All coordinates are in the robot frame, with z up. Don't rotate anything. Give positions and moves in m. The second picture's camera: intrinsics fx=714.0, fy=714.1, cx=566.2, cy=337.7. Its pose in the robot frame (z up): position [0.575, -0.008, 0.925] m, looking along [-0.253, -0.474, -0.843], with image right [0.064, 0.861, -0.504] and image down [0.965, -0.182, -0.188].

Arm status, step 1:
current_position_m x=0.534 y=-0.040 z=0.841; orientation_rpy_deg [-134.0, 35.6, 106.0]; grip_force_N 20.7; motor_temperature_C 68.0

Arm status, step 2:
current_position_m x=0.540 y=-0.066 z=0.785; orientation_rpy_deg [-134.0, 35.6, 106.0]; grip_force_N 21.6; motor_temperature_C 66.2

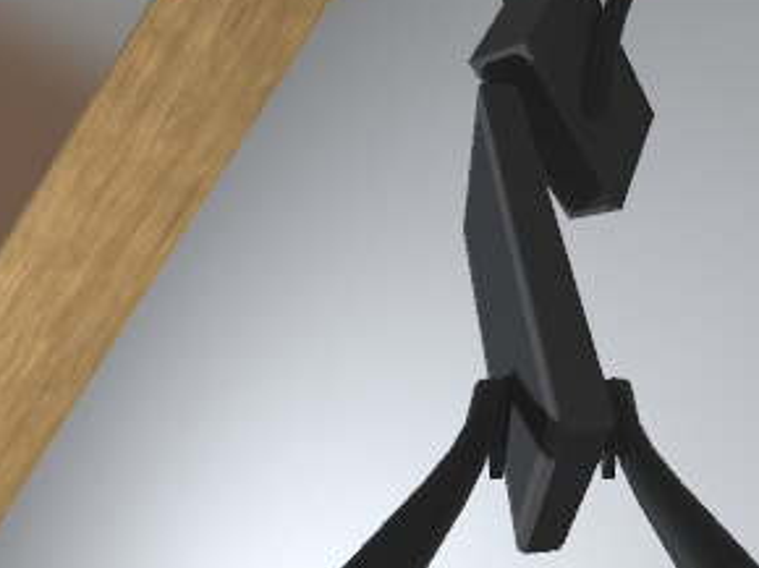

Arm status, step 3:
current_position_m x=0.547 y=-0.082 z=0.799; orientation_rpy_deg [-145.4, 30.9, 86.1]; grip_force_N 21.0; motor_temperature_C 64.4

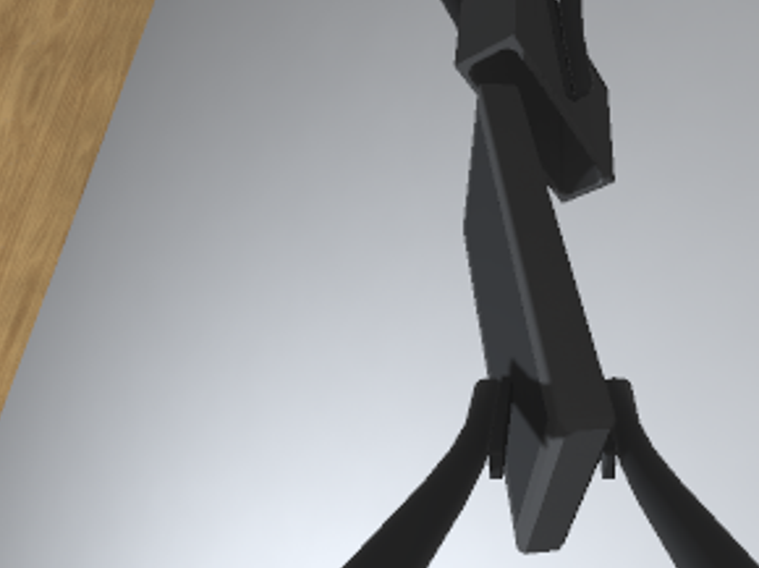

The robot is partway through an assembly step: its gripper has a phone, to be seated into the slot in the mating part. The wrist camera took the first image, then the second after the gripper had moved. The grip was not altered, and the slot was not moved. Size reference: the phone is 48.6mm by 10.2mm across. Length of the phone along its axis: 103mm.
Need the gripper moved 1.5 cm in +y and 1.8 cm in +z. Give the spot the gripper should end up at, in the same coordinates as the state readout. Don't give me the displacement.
x=0.547 y=-0.067 z=0.817
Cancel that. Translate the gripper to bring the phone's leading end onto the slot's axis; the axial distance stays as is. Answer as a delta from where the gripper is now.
x=0.000 y=0.014 z=-0.005
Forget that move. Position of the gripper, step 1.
x=0.534 y=-0.040 z=0.841
